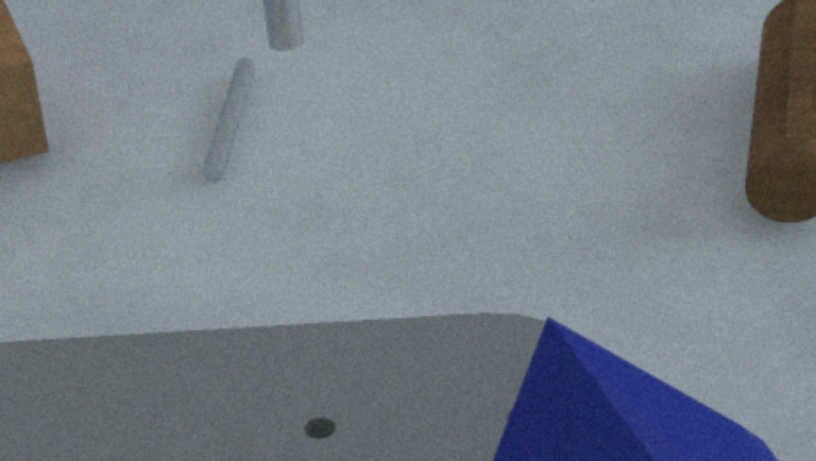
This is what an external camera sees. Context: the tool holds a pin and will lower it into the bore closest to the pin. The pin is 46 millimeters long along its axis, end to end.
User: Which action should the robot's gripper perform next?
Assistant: Swing the pin's tail end 3° right and 8° toward the camera, pivoting on its bottom. Shift the pin 2.2 mm toward the camera. Then slide it straight in.
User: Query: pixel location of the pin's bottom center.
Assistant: (286, 44)
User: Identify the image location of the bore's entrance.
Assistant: (319, 427)
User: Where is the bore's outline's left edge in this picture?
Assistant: (303, 428)
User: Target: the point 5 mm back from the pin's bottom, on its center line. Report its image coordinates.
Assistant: (281, 7)
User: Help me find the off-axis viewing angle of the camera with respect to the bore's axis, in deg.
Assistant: 50°
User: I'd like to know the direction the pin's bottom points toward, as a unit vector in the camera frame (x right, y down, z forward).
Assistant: [0.15, 0.84, 0.52]
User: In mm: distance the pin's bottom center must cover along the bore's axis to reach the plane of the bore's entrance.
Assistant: 63.8 mm
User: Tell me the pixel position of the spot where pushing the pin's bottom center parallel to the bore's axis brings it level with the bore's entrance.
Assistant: (315, 418)
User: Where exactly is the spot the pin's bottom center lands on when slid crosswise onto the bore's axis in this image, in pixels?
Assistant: (290, 52)
